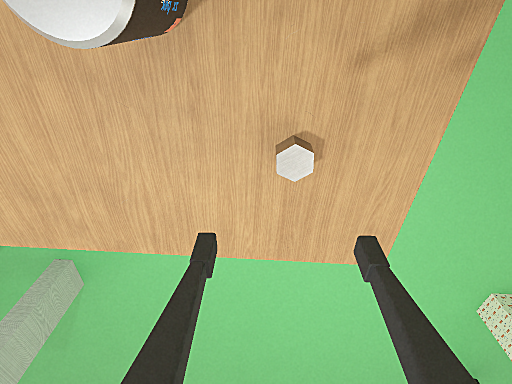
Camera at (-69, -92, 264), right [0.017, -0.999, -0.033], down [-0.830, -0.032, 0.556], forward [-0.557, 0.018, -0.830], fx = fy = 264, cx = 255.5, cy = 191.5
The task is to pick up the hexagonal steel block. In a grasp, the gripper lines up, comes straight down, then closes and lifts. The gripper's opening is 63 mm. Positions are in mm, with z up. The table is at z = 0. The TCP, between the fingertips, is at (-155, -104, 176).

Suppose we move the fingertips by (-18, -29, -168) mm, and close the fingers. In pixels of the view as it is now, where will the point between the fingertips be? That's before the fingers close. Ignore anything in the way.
(302, 138)

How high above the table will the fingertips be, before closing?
8 mm

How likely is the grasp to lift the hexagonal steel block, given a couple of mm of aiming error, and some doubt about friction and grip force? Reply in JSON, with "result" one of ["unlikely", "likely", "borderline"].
{"result": "unlikely"}
